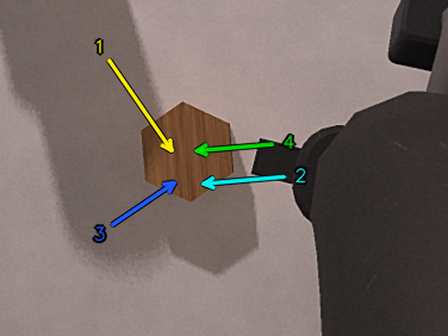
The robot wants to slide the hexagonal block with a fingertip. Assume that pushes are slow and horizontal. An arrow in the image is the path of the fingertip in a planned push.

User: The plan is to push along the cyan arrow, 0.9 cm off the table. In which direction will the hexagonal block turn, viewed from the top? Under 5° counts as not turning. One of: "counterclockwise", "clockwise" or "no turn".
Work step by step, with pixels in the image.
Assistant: The push goes from (284, 176) to (203, 183).
In the image, it goes mostly left.
The center of mass is at (188, 151).
The push's line passes below the center of mass.
Pushing left, below the center of mass, turns it clockwise.
Answer: clockwise
